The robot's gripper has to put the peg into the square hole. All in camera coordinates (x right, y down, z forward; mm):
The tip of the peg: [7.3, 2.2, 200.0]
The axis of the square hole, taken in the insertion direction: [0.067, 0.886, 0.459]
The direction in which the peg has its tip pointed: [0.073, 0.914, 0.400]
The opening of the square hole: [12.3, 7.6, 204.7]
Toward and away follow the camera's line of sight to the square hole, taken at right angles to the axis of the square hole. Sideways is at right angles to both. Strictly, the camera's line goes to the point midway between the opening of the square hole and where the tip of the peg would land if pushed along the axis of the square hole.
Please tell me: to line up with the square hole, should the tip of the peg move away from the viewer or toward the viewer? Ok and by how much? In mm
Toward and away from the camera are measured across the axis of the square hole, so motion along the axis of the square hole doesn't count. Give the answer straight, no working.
1.8 mm away
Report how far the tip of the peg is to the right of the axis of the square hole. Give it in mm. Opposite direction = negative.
-4.5
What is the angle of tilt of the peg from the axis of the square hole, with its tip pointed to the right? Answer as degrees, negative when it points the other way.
0
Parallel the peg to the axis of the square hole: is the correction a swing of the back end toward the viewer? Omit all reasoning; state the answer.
Yes
